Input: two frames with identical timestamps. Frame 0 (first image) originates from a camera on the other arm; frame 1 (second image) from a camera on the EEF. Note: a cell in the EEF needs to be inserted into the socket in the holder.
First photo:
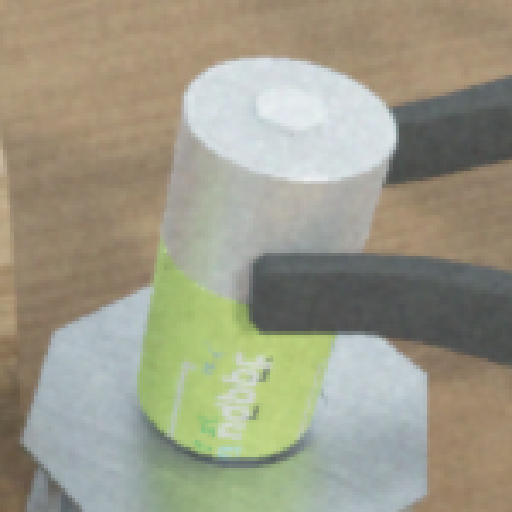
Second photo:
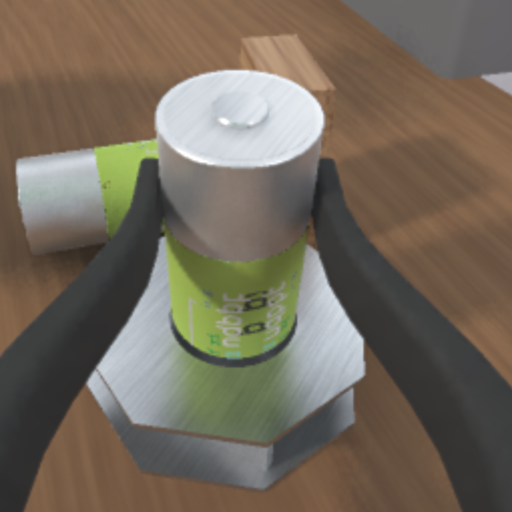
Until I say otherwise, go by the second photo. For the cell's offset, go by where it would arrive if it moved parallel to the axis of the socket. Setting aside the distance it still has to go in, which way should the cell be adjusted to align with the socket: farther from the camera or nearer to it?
Nearer

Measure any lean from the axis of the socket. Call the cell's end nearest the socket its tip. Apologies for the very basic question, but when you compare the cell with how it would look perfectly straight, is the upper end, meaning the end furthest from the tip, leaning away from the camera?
No
